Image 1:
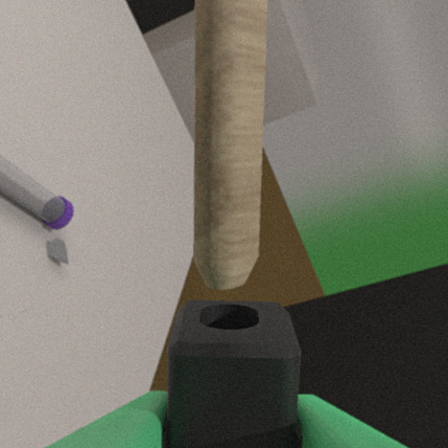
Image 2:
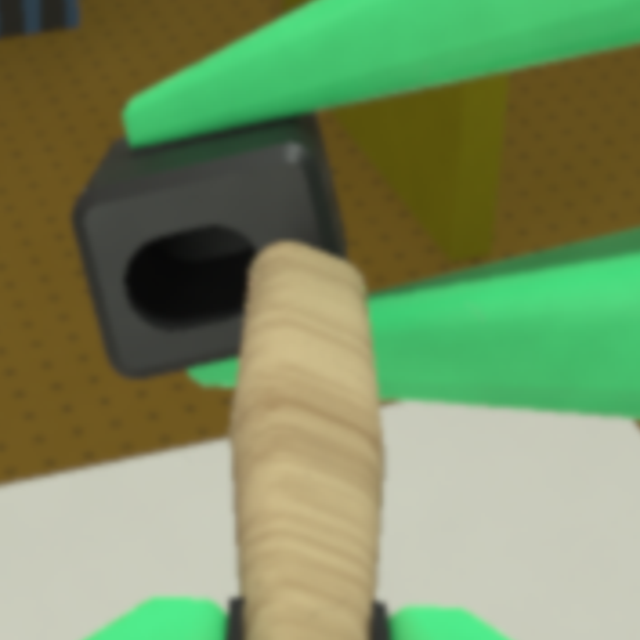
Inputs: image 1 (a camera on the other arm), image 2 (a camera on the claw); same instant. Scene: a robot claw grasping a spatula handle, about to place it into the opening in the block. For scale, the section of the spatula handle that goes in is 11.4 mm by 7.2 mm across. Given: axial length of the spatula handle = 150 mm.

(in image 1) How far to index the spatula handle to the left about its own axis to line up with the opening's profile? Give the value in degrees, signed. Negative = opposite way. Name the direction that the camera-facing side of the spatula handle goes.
-36
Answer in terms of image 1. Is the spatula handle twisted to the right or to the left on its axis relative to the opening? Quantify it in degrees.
left, 36°
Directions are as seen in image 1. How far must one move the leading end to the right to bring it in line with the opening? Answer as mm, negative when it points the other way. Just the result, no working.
0.7
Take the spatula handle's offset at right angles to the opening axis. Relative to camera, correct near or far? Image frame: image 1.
Far
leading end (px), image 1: (225,284)
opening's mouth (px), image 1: (229,316)
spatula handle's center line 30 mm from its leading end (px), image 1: (230,72)
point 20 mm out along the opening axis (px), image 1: (232,200)
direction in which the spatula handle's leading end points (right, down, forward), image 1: [-0.02, 0.96, 0.27]
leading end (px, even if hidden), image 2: (308,278)
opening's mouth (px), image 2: (193,278)
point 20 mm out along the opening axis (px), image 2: (181,325)
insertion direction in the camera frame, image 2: [0.01, -0.20, 0.98]
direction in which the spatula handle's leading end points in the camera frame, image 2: [0.01, -0.20, 0.98]
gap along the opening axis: 8.9 mm
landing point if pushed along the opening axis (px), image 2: (308,258)
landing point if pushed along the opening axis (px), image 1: (224,339)
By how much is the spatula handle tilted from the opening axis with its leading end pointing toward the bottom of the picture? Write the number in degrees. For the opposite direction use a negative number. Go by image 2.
0
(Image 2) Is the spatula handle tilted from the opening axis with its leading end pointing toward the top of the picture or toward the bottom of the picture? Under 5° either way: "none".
none
